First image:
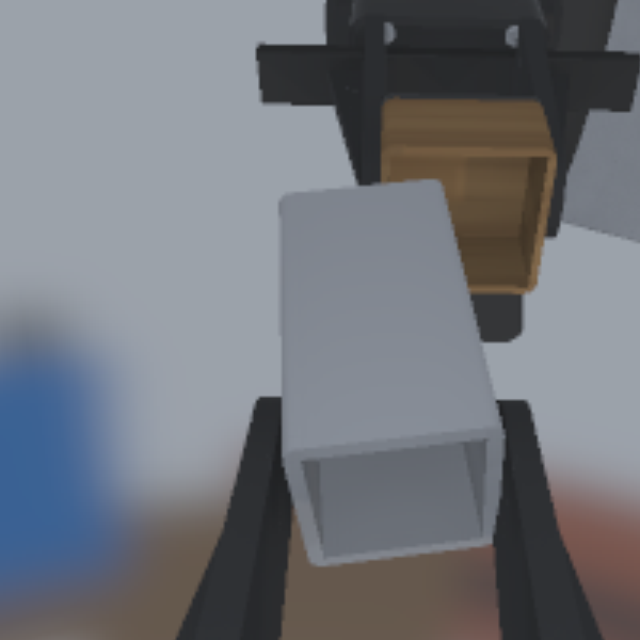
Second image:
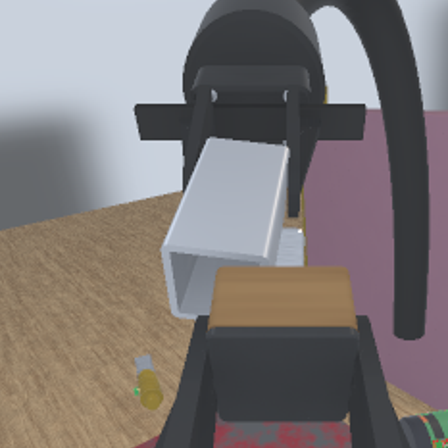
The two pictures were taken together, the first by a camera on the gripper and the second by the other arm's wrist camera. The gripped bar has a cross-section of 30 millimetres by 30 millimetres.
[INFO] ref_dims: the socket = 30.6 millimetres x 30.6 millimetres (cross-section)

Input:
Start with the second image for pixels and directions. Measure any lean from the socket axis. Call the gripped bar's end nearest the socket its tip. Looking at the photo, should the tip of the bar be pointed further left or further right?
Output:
It should be pointed further right.
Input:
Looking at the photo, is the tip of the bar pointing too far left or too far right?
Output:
It's pointing too far left.
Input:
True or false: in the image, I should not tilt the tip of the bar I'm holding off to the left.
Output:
True
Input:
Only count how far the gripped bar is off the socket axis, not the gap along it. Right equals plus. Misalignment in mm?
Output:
-19.3 mm
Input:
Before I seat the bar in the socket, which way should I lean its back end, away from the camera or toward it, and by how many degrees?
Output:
Away from the camera, by 4 degrees.
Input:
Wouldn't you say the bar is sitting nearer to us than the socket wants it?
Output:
No
